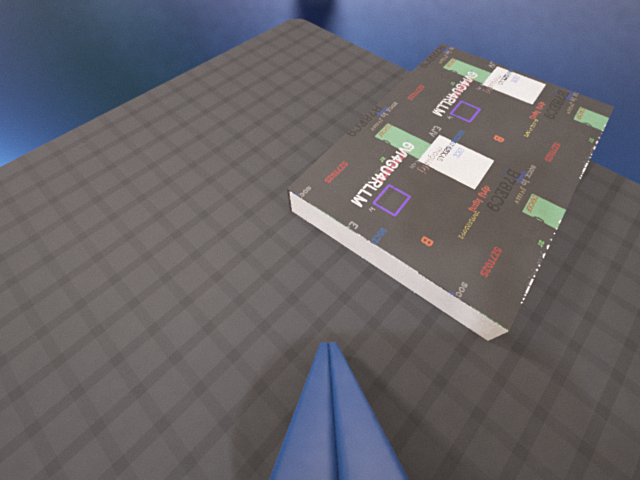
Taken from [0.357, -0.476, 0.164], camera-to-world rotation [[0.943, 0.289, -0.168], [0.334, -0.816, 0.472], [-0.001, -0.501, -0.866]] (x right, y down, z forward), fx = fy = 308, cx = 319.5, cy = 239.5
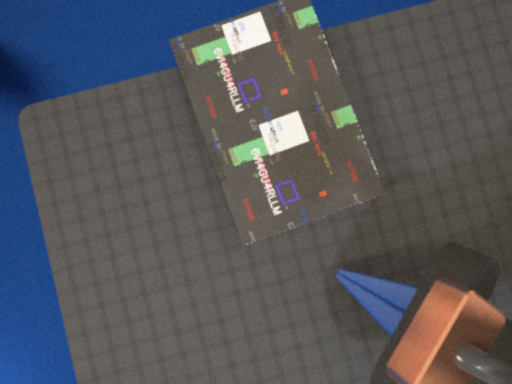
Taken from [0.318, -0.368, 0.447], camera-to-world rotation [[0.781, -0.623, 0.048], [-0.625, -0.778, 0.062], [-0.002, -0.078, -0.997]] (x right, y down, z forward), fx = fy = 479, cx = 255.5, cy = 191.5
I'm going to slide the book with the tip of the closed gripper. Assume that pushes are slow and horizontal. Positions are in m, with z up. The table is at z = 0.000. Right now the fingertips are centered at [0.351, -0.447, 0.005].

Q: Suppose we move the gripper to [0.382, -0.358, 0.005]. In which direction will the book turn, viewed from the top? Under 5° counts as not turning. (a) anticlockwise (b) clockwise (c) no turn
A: c
